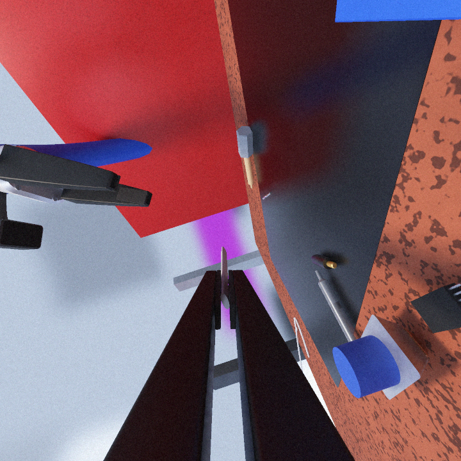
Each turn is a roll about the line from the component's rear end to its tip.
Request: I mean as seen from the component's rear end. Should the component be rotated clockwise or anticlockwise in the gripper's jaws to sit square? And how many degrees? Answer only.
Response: 17 degrees clockwise
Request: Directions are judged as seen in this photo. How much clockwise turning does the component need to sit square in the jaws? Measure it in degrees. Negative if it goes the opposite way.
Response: 17
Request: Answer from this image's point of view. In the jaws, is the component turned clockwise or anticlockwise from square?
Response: Anticlockwise
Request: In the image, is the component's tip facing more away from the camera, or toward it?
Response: Away
